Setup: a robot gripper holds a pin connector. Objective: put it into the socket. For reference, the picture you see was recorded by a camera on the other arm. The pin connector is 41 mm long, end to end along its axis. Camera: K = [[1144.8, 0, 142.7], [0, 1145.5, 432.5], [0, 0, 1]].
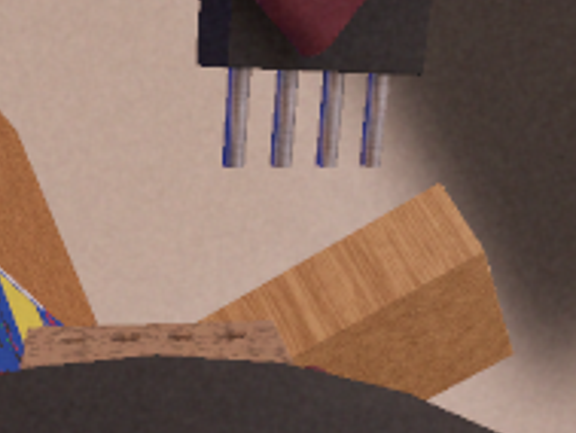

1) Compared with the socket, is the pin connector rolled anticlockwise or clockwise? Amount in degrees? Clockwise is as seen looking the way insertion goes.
24° anticlockwise
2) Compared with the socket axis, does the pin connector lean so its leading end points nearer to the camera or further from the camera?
Nearer
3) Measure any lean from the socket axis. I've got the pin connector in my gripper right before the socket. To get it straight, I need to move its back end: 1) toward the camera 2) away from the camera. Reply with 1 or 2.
1
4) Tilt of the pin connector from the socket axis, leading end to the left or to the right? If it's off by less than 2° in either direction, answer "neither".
Left
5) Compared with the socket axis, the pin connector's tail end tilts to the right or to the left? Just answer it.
Right
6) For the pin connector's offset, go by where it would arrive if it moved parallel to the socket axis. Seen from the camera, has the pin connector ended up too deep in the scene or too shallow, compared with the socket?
Too deep
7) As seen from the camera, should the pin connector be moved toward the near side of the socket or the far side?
near
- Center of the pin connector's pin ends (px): [303, 166]
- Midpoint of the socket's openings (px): [150, 336]
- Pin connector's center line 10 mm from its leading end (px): [309, 96]
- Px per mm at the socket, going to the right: 6.7
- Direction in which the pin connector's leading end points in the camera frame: [-0.04, 0.95, 0.32]
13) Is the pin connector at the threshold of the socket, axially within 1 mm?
No
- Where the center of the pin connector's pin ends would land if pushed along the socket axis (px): [298, 318]
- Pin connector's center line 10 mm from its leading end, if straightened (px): [305, 96]
